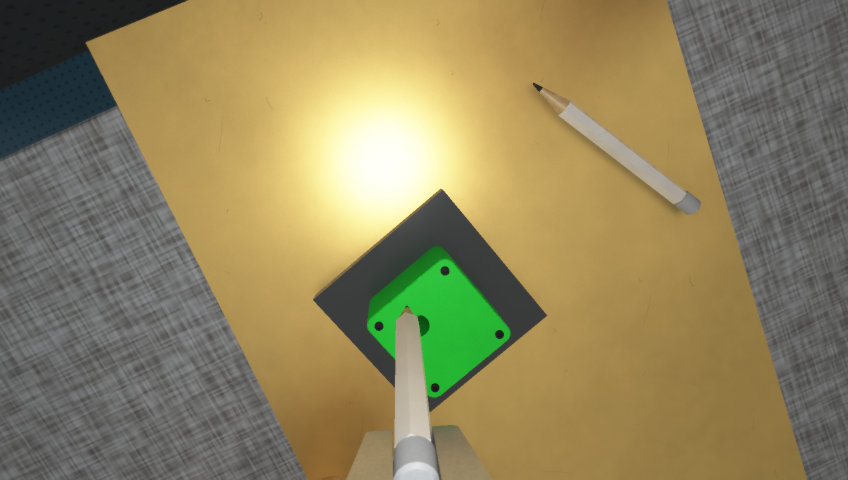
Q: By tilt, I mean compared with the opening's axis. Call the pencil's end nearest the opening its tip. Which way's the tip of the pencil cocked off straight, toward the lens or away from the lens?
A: Toward

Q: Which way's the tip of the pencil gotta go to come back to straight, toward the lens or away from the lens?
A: Away

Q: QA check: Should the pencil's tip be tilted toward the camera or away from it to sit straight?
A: The tip should be tilted 2° away from the camera.

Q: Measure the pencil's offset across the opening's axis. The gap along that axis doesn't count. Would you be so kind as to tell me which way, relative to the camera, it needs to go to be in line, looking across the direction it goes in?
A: Away from the camera

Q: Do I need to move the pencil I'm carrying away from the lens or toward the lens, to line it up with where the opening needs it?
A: I need to move it away from the lens.

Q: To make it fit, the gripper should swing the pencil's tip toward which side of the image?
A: Left

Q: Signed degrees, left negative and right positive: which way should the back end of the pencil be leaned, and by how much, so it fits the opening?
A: +2°

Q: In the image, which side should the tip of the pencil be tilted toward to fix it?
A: Left

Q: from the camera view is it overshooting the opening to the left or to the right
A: to the left
